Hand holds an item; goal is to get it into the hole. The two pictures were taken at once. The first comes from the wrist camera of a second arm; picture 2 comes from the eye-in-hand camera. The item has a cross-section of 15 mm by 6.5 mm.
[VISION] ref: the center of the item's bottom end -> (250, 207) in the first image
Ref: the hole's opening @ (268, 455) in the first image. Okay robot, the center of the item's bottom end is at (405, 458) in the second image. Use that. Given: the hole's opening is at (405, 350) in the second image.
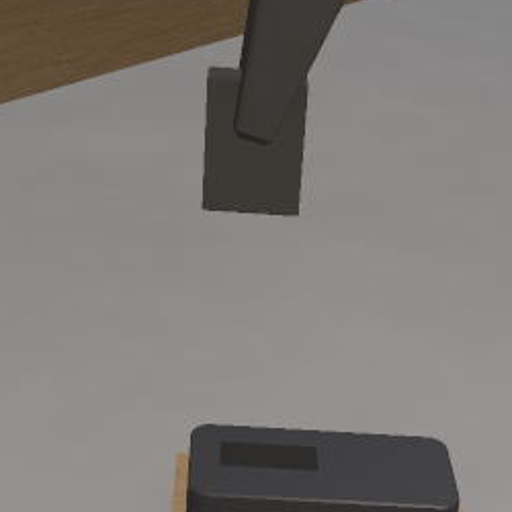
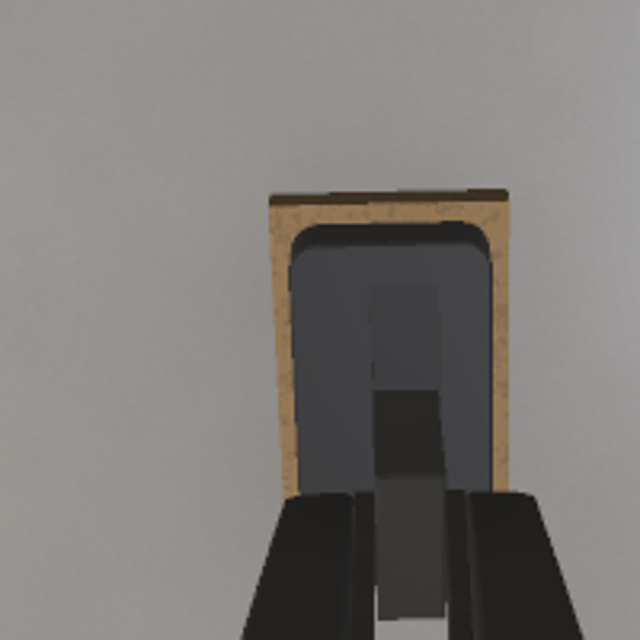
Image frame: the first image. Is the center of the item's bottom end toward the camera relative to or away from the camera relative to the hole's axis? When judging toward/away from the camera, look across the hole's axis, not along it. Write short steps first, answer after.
The first image: leading end at (250, 207), hole at (268, 455)
The second image: leading end at (405, 458), hole at (405, 350)
Let g be the gap along the axis, d the offset away from the first image's camera, and s the offset to the right in the first image
s ≈ -6.1 mm
In the first image it looks 38.9 mm out along the axis: 0.87 g + 0.49 d + 0.01 s = 38.9
In the second image it looks -0.3 mm across the axis (right is positive): 1.0 d - 0.05 s = -0.3
Solving: g = 45.1 mm, d = -0.6 mm
So: Toward
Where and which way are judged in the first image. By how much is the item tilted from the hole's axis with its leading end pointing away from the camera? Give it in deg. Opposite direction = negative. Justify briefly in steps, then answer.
If it were straight, the item would be seen about 70° from end-on
It's seen about 71° from end-on
Its back end leans 71 - 70 = 1° away from the camera, so its leading end points toward the camera
So: -1
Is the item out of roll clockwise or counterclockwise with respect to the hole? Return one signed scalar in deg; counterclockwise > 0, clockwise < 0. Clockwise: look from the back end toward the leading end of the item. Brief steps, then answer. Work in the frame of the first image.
Across its leading end, its midline runs from (202, 203) to (297, 210)
Matched to the hole, that would run from (202, 203) to (297, 210)
So it's rolled about 0°
So: 0
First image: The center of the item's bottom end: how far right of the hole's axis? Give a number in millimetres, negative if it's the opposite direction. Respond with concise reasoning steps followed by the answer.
Leading end at (250, 207), hole at (268, 455)
Gap along the axis ≈ 45.1 mm
Pushed straight in, it lands at (233, 455)
Its miss has a component of 35.3 px left
Scale that way ≈ 5.77 px/mm
Offset = 35.3 / 5.77 = 6.1 mm
So: -6.1
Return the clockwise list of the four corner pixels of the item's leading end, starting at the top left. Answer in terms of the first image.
(203, 197), (297, 203), (298, 217), (201, 210)
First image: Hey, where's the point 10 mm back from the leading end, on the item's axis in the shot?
(254, 144)
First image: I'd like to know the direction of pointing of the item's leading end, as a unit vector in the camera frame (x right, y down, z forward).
[-0.09, 0.87, 0.49]
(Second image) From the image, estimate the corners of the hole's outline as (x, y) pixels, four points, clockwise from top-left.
(369, 285), (438, 284), (440, 413), (373, 414)
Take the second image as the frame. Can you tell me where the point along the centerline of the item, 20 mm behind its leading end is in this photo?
(411, 546)
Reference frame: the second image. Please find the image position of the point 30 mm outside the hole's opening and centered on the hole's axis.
(409, 451)
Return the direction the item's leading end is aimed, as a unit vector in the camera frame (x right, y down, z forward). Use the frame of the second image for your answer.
[-0.02, -0.45, 0.89]
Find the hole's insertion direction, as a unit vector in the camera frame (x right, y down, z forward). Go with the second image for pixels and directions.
[-0.01, -0.46, 0.89]
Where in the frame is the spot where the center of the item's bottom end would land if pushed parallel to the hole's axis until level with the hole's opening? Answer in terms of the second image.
(401, 303)
